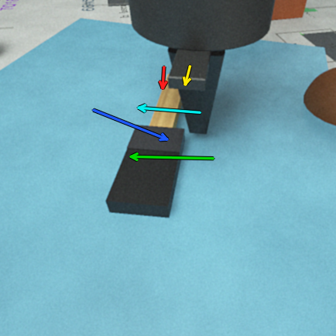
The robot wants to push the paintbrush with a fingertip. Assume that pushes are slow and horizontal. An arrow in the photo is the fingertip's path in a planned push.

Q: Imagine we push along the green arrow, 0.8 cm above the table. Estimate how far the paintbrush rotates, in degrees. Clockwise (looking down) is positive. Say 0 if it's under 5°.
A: 27
